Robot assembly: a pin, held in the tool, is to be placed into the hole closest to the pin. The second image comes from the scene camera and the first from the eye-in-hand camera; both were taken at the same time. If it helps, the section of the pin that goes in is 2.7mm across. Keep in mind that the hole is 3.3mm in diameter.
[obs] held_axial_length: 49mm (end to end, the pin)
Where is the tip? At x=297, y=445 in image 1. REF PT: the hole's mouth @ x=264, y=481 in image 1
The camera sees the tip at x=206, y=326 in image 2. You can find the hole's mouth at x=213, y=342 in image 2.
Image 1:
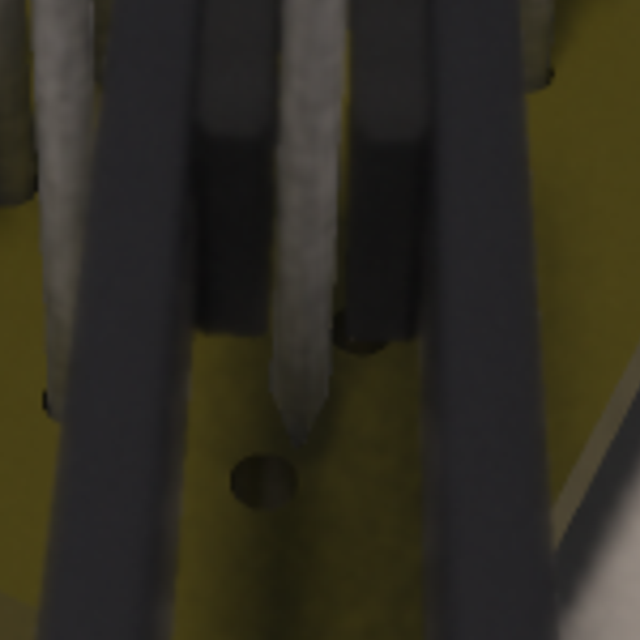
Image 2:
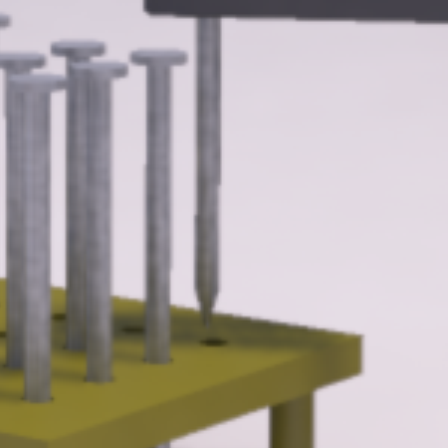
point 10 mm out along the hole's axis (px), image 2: x=214, y=250

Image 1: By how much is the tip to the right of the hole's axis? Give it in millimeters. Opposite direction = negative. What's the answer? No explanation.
1.5

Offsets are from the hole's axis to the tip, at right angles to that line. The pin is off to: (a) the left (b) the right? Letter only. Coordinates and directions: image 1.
b
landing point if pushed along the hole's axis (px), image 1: x=297, y=464
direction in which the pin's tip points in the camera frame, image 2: [0.00, 0.98, 0.18]
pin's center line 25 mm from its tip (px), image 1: x=312, y=52
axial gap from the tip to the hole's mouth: 1.3 mm
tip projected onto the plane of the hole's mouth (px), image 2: x=206, y=339
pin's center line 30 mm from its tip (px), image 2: x=208, y=49
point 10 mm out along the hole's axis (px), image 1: x=266, y=335

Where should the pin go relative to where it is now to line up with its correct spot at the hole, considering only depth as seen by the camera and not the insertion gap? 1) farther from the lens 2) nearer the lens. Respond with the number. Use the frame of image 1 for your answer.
2

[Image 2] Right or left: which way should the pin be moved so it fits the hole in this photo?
right

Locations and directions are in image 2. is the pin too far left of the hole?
yes

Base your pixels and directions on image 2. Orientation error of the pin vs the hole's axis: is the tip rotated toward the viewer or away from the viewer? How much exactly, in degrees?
0°
